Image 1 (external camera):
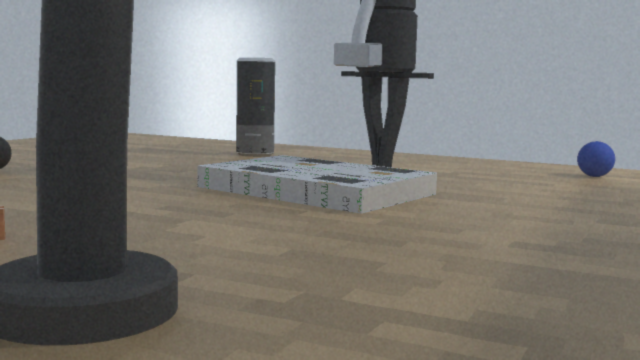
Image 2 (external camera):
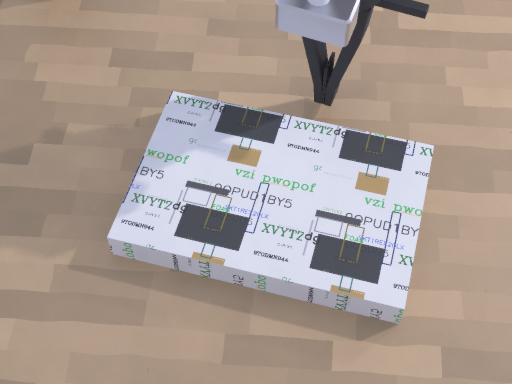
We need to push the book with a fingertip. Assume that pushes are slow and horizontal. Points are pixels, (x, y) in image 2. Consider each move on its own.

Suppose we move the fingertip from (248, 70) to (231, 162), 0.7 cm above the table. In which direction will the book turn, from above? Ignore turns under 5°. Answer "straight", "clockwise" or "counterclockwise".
counterclockwise

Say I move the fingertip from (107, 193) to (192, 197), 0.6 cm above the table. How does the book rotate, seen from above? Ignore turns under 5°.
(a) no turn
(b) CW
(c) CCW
a

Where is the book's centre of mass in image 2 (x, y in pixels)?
(276, 198)

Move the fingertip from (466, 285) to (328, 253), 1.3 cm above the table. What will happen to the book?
It slides, and turns clockwise by about 10° (seen from above).

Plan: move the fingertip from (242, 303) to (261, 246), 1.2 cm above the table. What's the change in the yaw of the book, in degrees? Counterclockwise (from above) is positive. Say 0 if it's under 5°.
0

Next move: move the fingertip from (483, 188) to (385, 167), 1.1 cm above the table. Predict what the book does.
It slides, and turns counterclockwise by about 10° (seen from above).

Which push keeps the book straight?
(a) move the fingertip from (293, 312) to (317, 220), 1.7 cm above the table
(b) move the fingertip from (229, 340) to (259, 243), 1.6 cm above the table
(b)
